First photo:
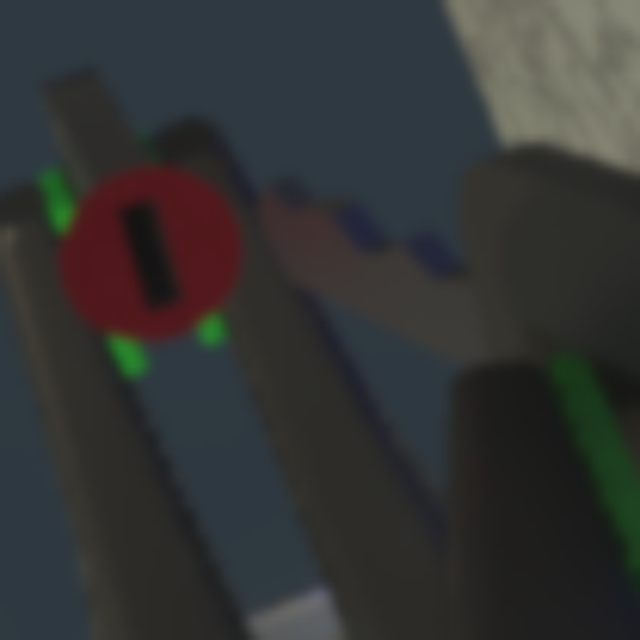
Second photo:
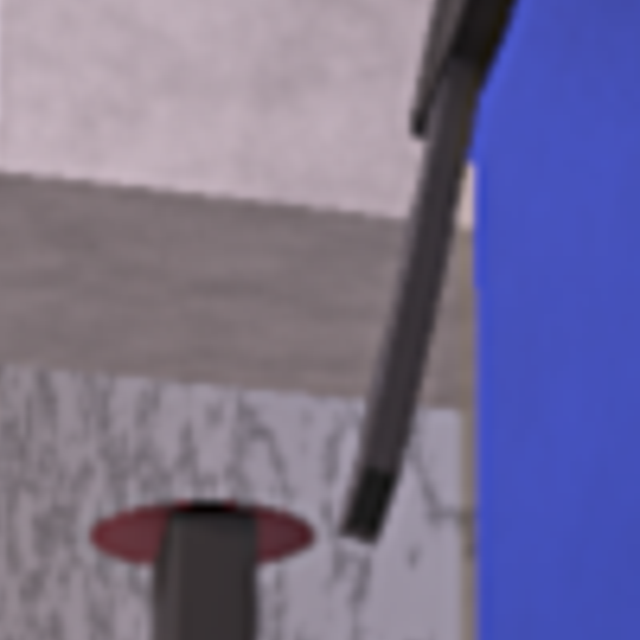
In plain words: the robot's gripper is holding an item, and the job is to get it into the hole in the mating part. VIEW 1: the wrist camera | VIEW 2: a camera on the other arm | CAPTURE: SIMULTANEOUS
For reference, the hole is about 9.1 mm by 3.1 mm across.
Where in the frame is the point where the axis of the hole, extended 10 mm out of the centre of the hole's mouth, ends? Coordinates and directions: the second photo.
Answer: (200, 388)

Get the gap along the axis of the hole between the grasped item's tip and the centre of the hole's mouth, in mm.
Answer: 0.5 mm

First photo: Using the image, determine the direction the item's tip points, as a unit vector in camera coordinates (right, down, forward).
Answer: [-0.38, -0.13, 0.91]

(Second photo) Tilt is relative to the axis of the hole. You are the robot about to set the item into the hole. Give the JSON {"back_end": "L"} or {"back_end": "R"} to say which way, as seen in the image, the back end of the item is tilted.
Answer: {"back_end": "R"}

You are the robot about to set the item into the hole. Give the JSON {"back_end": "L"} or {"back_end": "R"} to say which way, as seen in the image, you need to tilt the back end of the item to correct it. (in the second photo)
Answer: {"back_end": "L"}

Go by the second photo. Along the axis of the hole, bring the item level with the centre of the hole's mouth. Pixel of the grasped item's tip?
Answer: (360, 542)

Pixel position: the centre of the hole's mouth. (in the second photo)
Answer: (203, 537)

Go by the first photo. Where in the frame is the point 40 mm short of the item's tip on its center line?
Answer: (559, 347)

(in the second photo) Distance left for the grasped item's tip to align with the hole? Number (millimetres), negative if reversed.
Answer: 10.0

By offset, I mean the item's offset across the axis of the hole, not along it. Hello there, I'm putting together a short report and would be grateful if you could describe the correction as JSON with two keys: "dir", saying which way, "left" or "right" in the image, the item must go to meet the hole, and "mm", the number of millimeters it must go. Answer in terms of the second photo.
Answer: {"dir": "left", "mm": 10.0}

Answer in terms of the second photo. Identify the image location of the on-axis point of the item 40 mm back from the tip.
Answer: (472, 11)

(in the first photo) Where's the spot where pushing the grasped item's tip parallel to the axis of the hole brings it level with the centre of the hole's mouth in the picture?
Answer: (273, 216)

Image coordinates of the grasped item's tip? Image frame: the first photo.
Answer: (274, 217)

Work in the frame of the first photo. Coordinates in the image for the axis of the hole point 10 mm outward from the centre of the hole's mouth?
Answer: (173, 297)

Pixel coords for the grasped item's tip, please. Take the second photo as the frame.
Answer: (360, 535)

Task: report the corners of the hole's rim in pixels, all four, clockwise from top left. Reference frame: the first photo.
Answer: (116, 208), (154, 196), (184, 301), (147, 313)

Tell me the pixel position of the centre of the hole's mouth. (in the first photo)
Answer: (150, 255)

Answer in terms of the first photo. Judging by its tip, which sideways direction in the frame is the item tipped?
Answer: Left

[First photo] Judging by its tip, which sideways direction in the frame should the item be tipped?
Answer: Right
